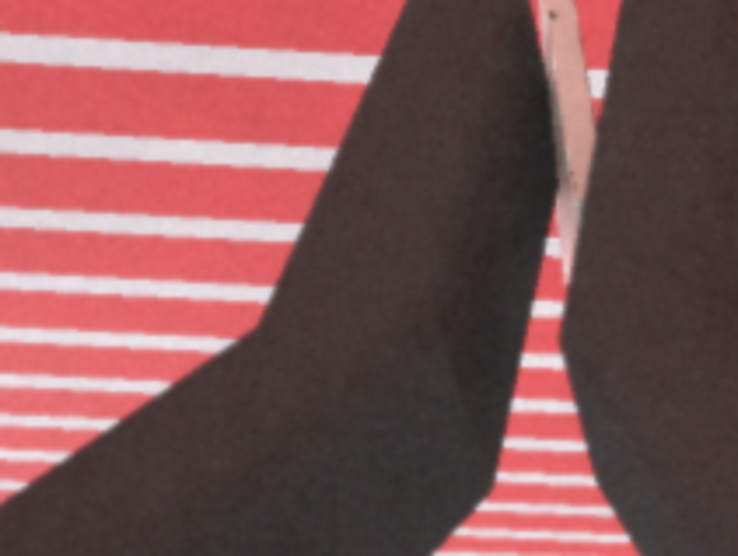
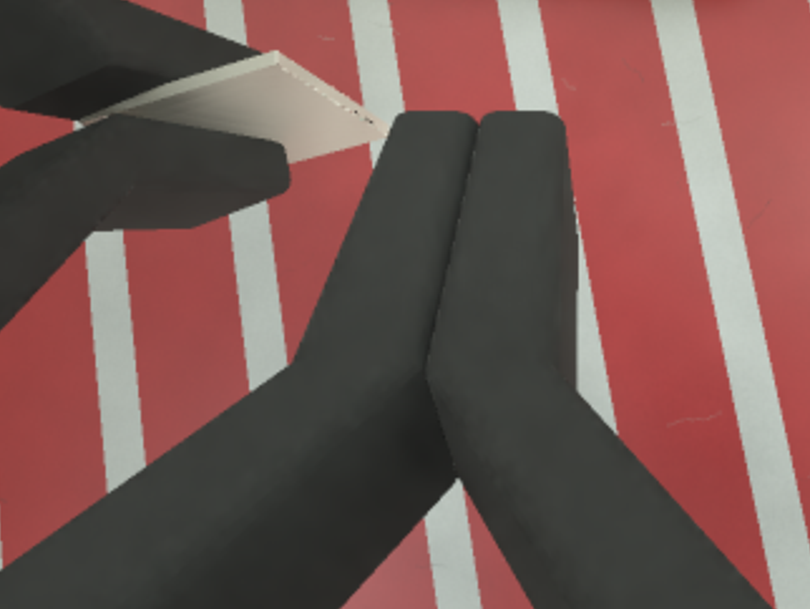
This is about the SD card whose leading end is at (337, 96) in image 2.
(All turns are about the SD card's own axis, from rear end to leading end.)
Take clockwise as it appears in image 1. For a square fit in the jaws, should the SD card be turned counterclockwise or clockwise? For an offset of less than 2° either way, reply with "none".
clockwise
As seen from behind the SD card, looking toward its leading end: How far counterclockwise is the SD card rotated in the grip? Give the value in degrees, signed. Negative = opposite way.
15
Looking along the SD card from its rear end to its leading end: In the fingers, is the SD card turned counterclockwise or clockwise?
counterclockwise
